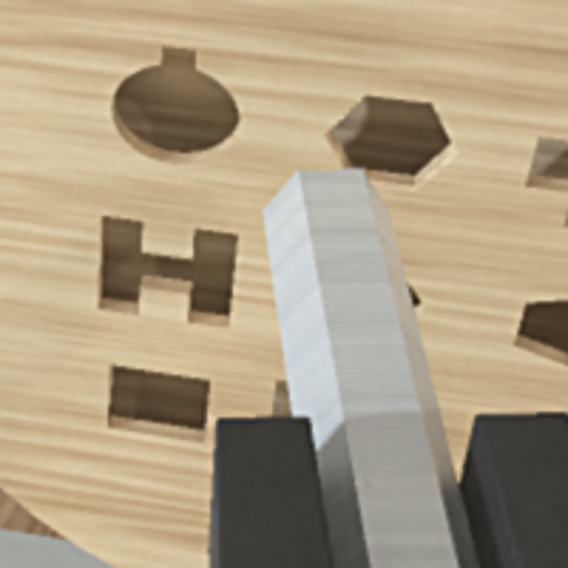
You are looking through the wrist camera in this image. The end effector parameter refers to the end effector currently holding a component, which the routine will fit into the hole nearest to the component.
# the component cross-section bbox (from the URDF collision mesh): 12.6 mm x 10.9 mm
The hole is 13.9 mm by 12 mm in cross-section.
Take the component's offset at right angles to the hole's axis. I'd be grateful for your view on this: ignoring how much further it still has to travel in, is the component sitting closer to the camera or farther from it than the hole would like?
closer
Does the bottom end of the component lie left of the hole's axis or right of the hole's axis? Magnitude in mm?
Left, 6.5 mm
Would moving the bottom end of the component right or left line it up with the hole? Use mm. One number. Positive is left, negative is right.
-6.5
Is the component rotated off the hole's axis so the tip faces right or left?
Left
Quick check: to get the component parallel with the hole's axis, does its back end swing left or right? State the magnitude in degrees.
Left, 11°
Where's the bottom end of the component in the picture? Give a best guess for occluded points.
[325, 207]
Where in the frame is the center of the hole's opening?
[391, 143]
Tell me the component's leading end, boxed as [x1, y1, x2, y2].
[270, 169, 379, 243]
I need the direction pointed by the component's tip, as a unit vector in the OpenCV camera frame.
[-0.01, -0.58, 0.81]
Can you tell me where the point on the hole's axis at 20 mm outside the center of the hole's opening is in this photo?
[388, 279]
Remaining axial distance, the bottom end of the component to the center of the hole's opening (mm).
13.8 mm
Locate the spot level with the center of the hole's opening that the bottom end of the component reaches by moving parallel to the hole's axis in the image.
[331, 118]
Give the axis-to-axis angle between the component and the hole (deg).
11°
